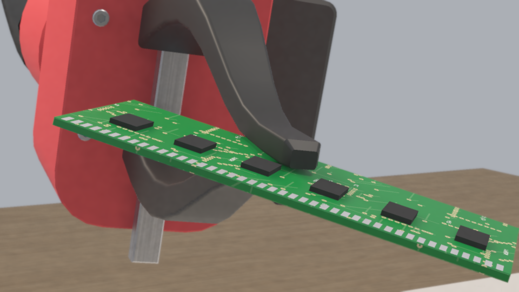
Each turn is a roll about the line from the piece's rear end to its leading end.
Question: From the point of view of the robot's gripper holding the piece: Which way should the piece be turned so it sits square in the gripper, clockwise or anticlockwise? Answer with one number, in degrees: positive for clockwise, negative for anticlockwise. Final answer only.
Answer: 6.5
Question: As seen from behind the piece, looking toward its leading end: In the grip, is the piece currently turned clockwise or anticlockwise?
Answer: Anticlockwise
